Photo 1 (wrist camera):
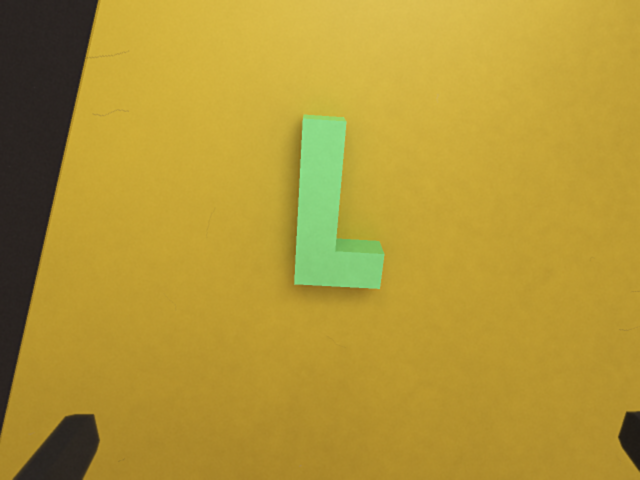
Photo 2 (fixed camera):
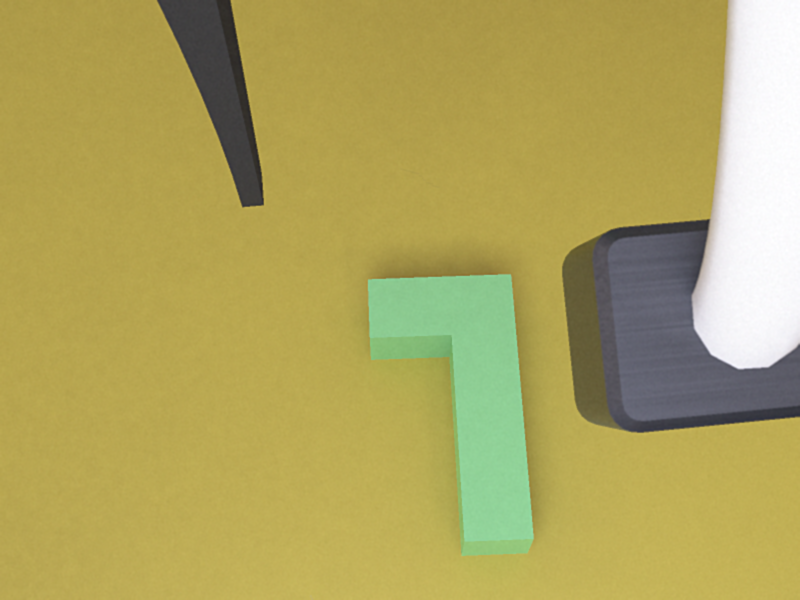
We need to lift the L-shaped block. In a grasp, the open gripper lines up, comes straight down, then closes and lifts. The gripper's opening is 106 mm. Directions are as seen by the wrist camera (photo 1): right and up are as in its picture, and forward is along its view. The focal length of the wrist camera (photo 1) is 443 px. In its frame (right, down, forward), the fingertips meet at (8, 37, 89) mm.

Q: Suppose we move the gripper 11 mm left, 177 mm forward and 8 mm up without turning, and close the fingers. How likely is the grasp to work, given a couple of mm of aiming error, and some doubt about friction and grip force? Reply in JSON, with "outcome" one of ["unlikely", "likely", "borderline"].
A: {"outcome": "unlikely"}

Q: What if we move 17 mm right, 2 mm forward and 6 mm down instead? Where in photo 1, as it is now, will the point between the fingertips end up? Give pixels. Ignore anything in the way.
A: (445, 452)

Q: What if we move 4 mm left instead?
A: (340, 425)

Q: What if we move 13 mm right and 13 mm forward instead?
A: (412, 403)

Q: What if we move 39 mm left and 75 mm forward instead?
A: (236, 340)

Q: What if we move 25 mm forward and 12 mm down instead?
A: (352, 432)

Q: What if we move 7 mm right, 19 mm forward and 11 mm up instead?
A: (383, 347)

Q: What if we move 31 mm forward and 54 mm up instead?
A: (351, 178)

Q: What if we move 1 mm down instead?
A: (362, 433)
